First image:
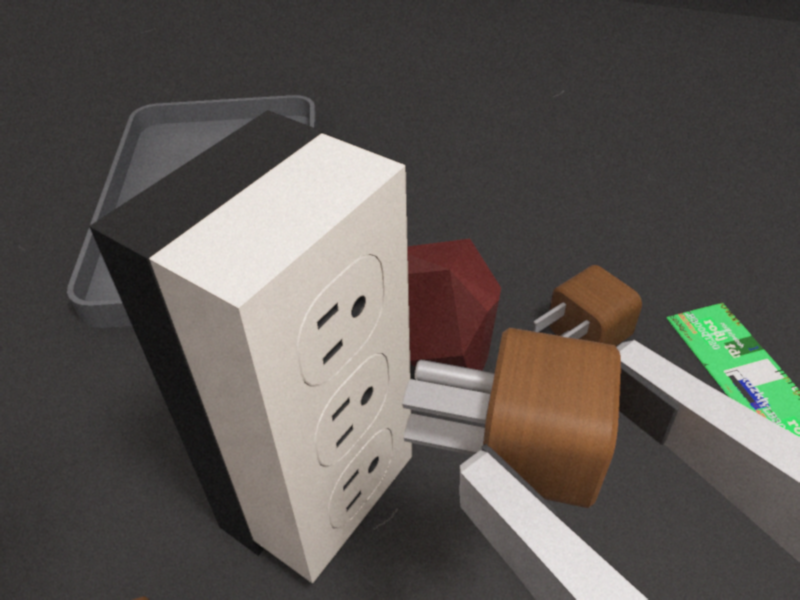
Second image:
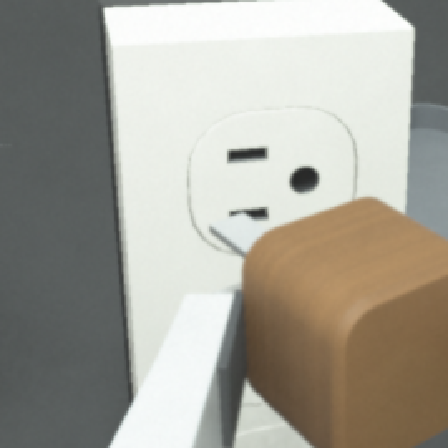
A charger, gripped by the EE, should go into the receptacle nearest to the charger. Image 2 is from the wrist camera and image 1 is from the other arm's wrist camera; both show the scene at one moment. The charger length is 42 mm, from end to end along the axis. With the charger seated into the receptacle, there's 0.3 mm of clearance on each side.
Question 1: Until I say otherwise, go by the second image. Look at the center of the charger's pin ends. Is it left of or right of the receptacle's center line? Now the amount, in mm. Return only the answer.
left, 8.0 mm
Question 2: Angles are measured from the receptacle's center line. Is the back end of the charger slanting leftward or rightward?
It slants rightward.
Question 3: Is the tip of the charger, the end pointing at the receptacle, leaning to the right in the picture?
No
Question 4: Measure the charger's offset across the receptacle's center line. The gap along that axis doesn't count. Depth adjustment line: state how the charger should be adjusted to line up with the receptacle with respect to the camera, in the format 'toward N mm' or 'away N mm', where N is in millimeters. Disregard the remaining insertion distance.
away 4.2 mm
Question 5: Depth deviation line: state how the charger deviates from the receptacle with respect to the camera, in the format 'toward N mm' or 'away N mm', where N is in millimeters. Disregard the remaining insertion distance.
toward 4.2 mm
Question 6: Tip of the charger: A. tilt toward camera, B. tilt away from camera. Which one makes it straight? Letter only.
B
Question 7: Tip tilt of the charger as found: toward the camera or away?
As found, the tip is tilted 8° toward the camera.
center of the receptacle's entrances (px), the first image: (343, 321)
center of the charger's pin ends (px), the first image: (410, 391)
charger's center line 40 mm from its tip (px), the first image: (598, 426)
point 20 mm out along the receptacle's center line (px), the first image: (412, 356)
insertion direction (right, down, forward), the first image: [-0.82, -0.39, 0.42]
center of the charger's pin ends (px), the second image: (253, 246)
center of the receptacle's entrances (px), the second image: (274, 183)
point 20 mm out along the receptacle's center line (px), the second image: (298, 230)
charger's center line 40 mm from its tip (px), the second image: (410, 364)
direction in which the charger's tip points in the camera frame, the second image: [-0.61, -0.33, 0.72]
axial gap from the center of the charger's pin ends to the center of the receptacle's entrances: 25.7 mm
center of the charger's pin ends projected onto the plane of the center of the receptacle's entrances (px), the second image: (227, 182)
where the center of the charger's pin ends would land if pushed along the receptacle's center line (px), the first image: (319, 341)
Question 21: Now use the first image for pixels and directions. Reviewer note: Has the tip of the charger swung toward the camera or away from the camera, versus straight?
The tip has swung 12° toward the camera.
